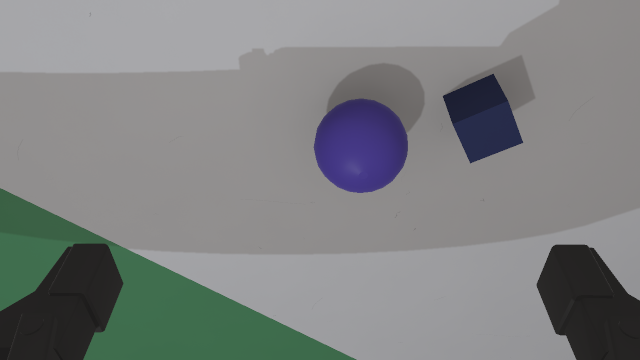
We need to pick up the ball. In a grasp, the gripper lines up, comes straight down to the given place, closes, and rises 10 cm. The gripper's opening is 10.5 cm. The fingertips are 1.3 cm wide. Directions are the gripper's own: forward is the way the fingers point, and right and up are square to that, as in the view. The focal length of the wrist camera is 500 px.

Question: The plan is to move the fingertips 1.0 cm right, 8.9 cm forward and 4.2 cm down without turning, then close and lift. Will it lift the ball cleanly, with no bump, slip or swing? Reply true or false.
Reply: false

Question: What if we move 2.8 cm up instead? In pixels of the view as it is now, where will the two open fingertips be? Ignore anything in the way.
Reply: (81, 176) and (579, 176)
